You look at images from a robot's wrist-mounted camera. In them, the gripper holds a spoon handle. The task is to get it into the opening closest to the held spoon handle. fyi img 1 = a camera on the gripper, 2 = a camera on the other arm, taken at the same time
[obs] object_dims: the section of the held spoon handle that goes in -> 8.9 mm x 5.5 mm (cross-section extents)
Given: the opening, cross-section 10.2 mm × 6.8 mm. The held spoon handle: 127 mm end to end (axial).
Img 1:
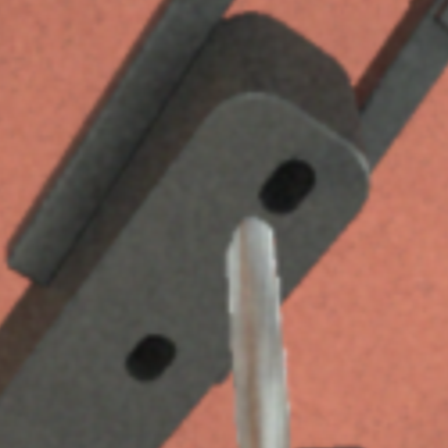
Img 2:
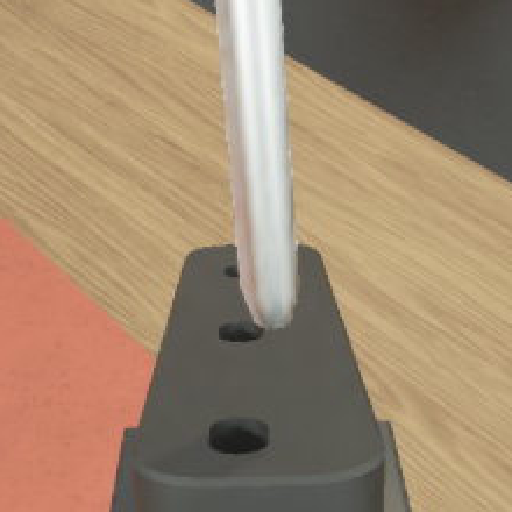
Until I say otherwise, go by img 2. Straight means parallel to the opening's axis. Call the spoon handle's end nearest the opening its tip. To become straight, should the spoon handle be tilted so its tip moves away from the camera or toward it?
It should be tilted so its tip moves away from the camera.
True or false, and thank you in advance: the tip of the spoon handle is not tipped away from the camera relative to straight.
True
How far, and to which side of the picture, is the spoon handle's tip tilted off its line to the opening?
3° to the right
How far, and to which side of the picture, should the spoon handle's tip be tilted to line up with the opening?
3° to the left
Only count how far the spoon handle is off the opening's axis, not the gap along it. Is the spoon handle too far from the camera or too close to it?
Too far from the camera, by 4.6 mm.
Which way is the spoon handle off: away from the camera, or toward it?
away
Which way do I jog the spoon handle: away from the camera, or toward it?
toward
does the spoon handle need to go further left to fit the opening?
yes
